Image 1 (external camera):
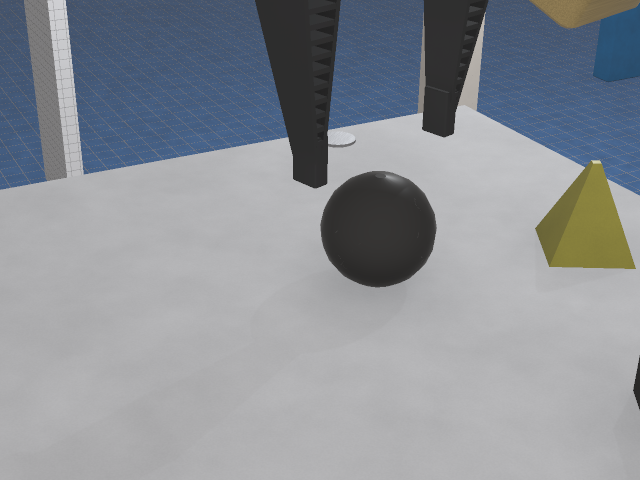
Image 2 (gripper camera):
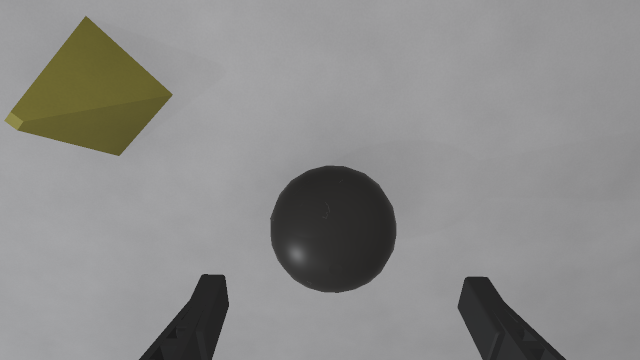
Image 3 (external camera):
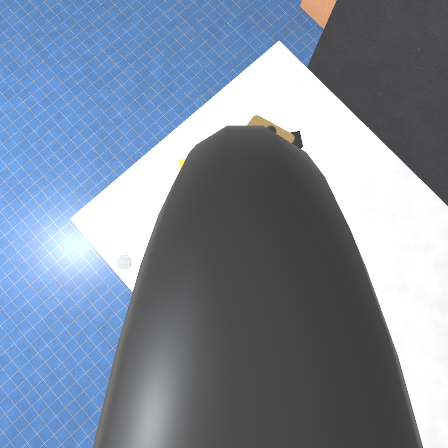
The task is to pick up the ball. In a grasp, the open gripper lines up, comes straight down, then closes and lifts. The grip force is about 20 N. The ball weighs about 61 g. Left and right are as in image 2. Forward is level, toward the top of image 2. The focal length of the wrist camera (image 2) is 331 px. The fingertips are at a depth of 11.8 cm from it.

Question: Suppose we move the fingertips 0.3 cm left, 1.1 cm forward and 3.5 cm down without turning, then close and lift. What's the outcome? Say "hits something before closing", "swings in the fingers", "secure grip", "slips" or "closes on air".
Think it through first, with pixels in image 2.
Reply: Open fingertips: (238, 214) and (428, 216)
Their height above the table: 3.5 cm
Way in: clear.
The fingers overlap it by 2.3 cm from their tips.
Width at the pads: 5.5 cm
Once gripped, the pads press on it about 15° from head-on.
Weight: about 61 g
Center of mass: (332, 227), 1.0 cm horizontally from the middle of where it's gripped
The pads can hold that.
Answer: secure grip

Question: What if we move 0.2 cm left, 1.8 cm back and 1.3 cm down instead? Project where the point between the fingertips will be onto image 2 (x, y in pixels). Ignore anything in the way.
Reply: (336, 301)

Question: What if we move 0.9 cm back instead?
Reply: (343, 309)

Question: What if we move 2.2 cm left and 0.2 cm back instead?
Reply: (284, 296)
